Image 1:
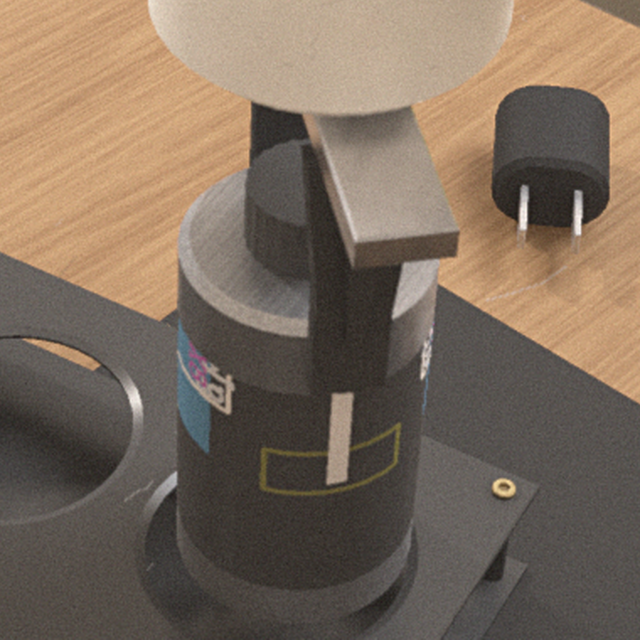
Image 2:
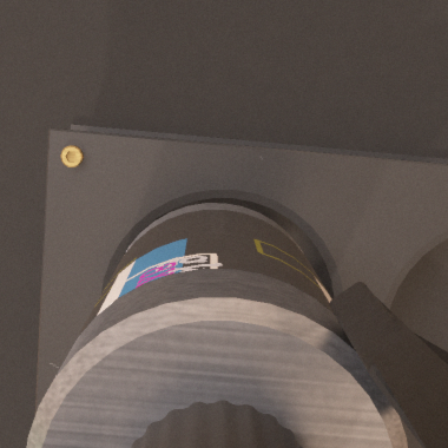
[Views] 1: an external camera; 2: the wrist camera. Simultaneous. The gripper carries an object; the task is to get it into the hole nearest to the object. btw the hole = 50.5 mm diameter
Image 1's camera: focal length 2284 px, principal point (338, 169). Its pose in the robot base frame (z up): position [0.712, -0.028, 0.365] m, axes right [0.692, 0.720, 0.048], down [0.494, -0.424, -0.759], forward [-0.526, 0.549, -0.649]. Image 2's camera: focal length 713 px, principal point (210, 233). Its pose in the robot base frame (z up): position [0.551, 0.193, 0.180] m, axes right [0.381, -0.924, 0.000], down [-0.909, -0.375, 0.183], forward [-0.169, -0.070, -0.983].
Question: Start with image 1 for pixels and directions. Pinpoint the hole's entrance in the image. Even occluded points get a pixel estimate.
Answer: (276, 546)
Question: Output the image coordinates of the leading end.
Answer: (293, 537)
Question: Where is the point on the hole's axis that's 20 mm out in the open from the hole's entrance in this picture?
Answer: (280, 476)
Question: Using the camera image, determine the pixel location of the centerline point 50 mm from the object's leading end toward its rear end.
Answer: (303, 351)
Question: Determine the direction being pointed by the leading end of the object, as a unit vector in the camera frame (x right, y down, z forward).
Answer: [-0.05, 0.76, 0.65]
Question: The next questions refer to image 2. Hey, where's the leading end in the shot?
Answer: (214, 301)
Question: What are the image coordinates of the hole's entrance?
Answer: (222, 310)
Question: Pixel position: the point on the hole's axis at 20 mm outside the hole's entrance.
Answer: (223, 340)
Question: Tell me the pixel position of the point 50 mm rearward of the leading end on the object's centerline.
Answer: (215, 393)
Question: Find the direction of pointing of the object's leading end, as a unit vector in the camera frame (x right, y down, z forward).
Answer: [0.00, -0.18, 0.98]
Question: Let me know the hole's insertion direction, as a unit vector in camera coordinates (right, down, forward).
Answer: [0.00, -0.18, 0.98]
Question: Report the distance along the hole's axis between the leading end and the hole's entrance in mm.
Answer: 2 mm
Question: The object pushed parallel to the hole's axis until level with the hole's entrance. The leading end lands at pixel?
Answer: (214, 299)
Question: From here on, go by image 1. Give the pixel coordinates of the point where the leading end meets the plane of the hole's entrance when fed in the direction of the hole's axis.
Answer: (293, 544)
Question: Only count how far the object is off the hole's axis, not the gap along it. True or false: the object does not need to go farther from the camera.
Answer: True
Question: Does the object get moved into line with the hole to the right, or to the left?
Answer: left
